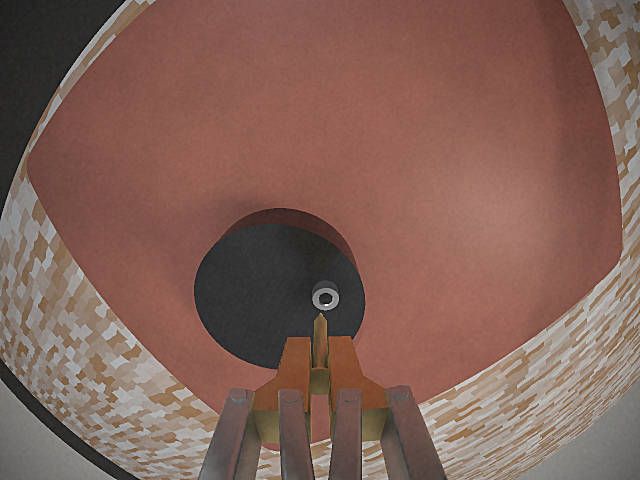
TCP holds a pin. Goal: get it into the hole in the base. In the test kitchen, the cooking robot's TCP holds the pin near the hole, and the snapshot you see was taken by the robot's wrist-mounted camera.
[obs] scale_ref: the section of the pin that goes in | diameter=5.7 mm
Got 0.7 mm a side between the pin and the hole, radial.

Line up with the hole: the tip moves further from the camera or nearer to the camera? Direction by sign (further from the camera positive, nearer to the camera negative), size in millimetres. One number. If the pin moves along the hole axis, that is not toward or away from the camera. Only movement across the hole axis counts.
-1.5
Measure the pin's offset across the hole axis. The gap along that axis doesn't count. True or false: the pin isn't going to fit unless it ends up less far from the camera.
True
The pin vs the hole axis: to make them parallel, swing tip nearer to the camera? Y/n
yes
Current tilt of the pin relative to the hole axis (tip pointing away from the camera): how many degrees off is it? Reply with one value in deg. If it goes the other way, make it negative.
5.9
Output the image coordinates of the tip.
(320, 313)
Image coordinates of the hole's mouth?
(325, 299)
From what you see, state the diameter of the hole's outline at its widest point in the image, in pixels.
14 px
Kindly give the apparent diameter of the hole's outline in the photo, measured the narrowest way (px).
12 px
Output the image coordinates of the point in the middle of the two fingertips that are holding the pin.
(319, 355)
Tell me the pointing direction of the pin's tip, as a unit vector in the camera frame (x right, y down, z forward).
[0.01, -0.25, 0.97]
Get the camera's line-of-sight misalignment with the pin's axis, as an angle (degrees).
29.0 deg
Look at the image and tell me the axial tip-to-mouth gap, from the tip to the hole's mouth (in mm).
10.5 mm
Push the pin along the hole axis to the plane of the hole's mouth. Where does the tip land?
(320, 302)
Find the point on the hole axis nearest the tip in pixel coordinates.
(326, 310)
